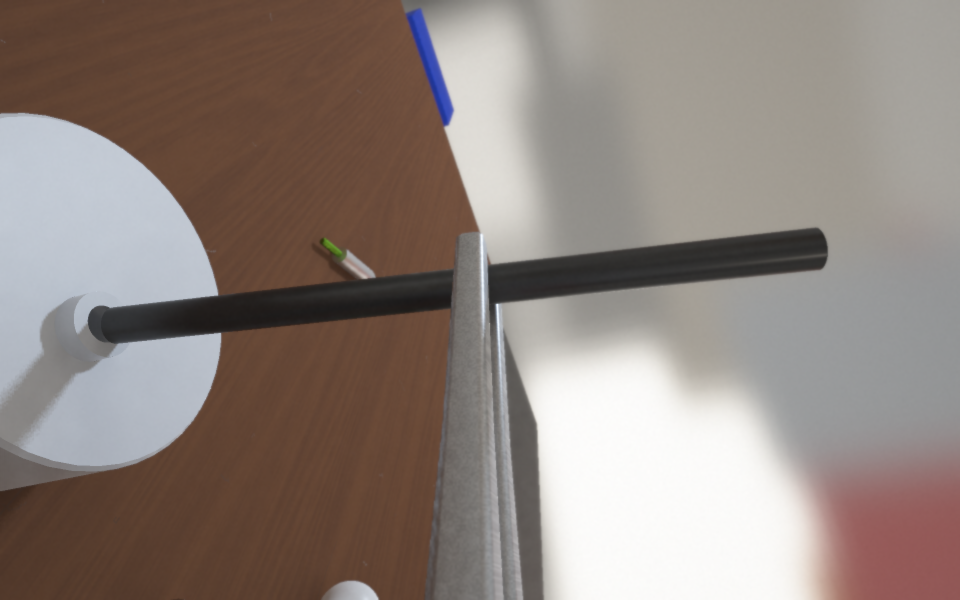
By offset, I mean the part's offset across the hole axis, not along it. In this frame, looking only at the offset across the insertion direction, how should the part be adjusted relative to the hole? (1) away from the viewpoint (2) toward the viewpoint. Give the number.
2

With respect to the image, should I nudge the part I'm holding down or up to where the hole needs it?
up

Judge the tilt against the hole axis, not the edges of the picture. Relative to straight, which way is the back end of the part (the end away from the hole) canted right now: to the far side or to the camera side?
Far side

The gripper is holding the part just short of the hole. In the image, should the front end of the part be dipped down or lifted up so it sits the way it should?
down

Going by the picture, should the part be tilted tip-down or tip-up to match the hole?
tip-down

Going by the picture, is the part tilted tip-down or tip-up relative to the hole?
tip-up
